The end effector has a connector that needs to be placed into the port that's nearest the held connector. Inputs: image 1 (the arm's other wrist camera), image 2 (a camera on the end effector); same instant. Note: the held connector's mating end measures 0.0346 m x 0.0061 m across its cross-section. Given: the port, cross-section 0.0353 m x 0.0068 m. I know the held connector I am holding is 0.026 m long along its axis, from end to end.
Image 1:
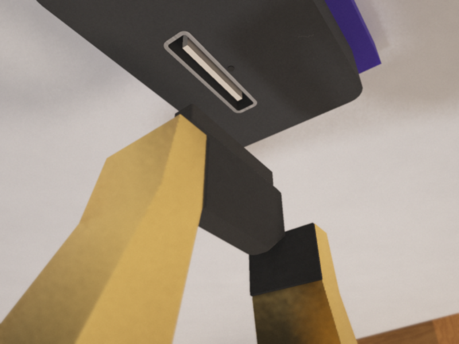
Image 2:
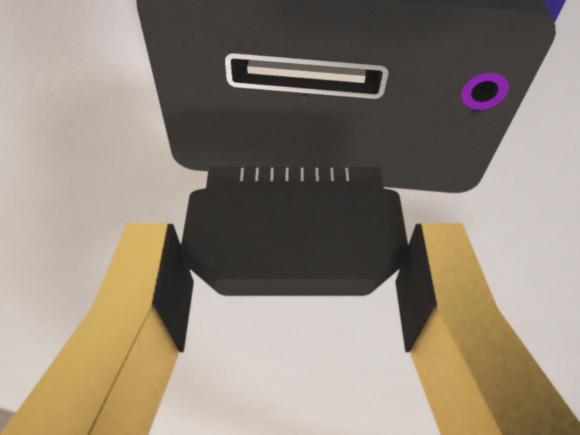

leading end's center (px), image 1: (228, 145)
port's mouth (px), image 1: (214, 77)
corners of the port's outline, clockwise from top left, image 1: (166, 45), (184, 33), (254, 103), (238, 111)
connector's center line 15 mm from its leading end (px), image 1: (227, 193)
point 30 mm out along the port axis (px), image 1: (215, 157)
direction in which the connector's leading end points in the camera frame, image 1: [0.00, -0.80, 0.59]
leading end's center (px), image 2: (294, 176)
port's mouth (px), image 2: (305, 76)
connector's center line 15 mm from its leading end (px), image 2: (294, 236)
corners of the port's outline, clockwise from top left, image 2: (230, 57), (383, 70), (378, 94), (232, 82)
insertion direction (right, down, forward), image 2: [0.09, -0.78, 0.61]
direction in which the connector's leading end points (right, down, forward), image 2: [0.00, -0.80, 0.59]
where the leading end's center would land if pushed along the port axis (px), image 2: (304, 91)
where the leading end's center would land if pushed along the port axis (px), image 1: (226, 71)
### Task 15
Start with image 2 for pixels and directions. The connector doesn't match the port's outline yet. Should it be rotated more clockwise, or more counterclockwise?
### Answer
It should be rotated more clockwise.
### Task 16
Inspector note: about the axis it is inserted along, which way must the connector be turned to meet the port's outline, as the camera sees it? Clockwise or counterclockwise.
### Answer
clockwise
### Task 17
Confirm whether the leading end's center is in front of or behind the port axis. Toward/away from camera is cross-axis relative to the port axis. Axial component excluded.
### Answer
behind
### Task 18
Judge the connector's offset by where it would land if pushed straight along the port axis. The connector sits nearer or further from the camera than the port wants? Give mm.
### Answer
Further, 4.3 mm.
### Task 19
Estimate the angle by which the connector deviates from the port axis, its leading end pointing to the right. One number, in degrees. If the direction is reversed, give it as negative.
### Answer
-5
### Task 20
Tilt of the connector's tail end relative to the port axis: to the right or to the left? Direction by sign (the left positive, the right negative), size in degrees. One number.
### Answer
-5
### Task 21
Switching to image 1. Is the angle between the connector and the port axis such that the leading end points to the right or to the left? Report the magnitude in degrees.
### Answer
2° right
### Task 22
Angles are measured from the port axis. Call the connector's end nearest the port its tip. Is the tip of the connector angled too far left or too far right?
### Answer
Too far right
